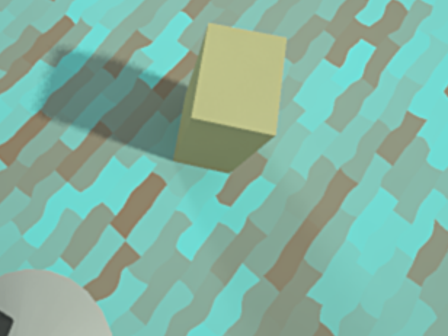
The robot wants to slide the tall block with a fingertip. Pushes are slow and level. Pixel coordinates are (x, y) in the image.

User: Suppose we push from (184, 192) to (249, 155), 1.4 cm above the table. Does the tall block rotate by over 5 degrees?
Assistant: Yes.

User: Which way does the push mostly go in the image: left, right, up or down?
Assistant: right
